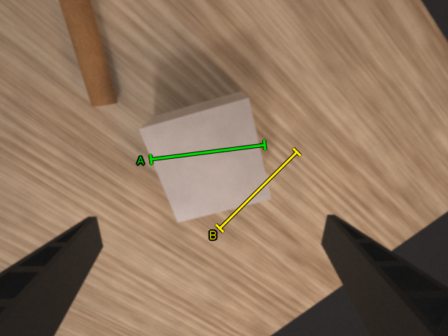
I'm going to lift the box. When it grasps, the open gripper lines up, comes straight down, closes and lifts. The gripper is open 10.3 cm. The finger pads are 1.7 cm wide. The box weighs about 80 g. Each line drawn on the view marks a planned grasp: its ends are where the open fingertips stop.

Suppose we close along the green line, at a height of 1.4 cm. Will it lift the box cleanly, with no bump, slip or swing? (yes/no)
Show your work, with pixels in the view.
Open fingertips: (151, 159) and (264, 144)
Way in: clear.
The fingers overlap it by 3.3 cm from their tips.
Width at the pads: 8.4 cm
Once gripped, the pads press on it about 5° from head-on.
Weight: about 80 g
Center of mass: (210, 156), 0.1 cm horizontally from the middle of where it's gripped
The pads can hold that.
Answer: yes
